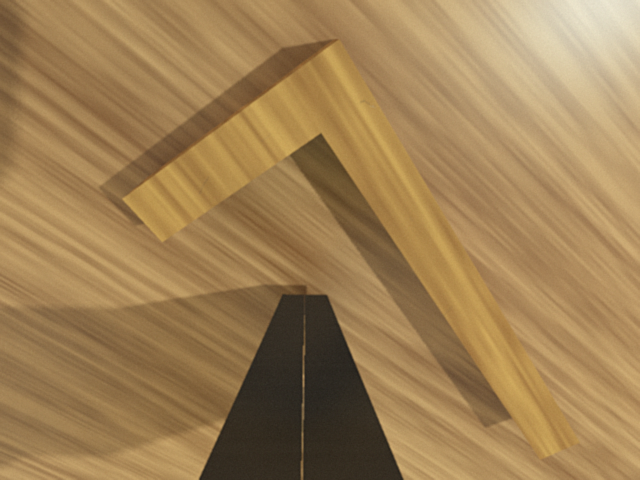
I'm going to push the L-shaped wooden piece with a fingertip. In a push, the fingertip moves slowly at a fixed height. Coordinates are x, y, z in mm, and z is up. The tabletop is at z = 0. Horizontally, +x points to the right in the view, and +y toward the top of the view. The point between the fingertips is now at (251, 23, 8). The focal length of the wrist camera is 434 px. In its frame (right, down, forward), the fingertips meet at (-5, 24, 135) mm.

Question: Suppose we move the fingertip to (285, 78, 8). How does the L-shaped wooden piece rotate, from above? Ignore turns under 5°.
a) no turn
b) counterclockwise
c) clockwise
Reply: c
